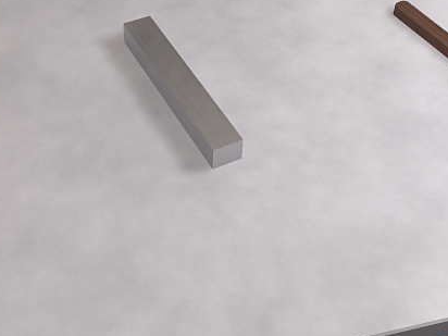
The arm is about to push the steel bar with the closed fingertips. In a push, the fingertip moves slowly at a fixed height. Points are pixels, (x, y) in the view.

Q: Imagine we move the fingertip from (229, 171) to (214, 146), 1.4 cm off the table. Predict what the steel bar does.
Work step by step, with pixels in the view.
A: In the view, it goes mostly up.
The center of mass is at (179, 87).
The push's line passes through the center of mass.
Pushing up, through the center of mass, slides it with almost no turn.
Answer: It slides along with almost no turn.
